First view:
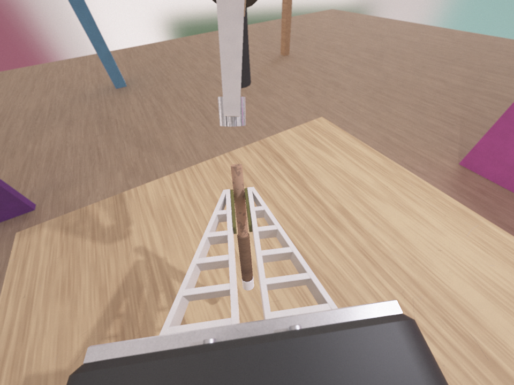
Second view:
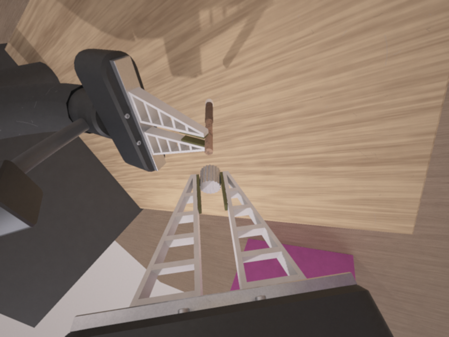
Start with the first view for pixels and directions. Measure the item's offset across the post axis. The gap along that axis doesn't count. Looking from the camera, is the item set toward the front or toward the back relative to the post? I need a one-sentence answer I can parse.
It is set toward the back.
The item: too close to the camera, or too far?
Too far
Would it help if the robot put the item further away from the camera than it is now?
No
